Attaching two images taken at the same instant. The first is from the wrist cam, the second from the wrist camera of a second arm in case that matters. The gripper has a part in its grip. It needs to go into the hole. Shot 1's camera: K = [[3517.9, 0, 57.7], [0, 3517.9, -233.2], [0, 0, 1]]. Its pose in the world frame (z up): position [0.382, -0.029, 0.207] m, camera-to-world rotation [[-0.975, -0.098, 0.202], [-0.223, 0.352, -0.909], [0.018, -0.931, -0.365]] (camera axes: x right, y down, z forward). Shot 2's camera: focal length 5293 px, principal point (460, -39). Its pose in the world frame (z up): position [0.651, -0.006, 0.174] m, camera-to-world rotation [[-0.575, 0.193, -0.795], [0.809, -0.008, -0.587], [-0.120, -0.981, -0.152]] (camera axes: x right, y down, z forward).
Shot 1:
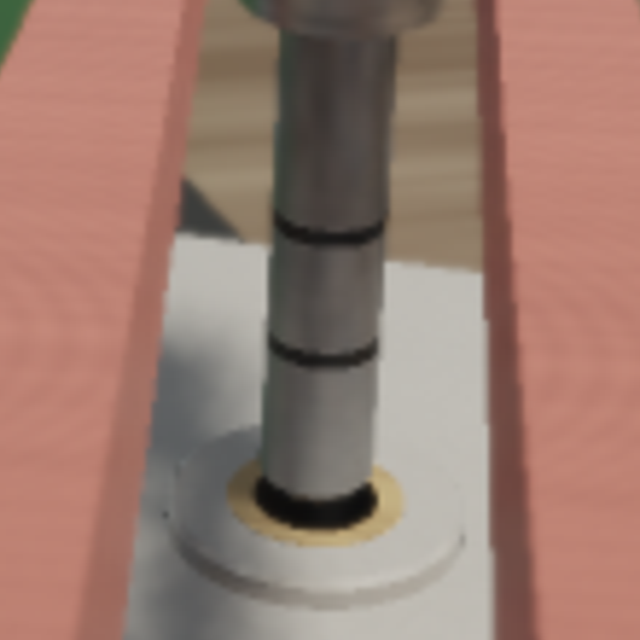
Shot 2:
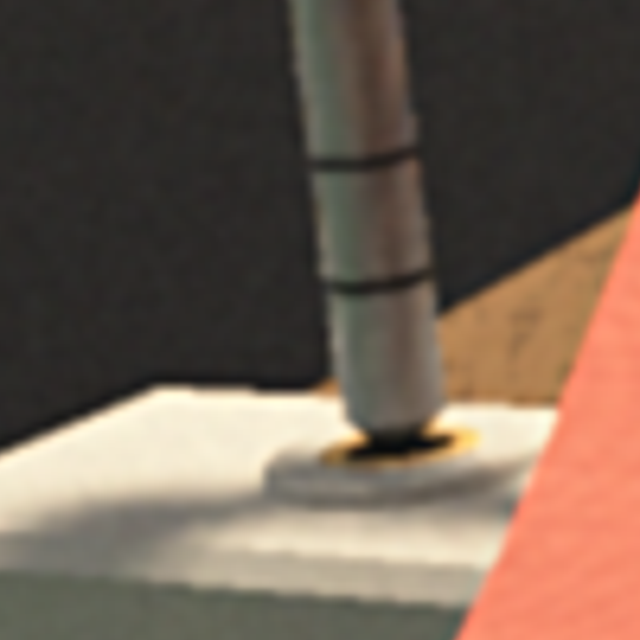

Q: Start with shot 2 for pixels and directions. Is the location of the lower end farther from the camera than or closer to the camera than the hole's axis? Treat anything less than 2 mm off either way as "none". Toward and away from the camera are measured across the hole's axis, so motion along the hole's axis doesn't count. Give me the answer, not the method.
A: none
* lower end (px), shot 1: (315, 479)
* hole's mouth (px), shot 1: (315, 497)
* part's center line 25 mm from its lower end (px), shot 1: (336, 78)
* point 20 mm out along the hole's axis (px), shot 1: (332, 180)
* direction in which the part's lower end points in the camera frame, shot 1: [-0.02, 0.93, 0.36]
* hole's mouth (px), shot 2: (399, 446)
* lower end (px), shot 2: (397, 428)
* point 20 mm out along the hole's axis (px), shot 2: (358, 123)
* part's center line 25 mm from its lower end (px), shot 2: (346, 23)
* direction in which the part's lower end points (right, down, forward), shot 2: [0.12, 0.98, 0.15]
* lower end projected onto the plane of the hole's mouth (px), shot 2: (399, 447)
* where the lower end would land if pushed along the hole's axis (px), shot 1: (314, 497)
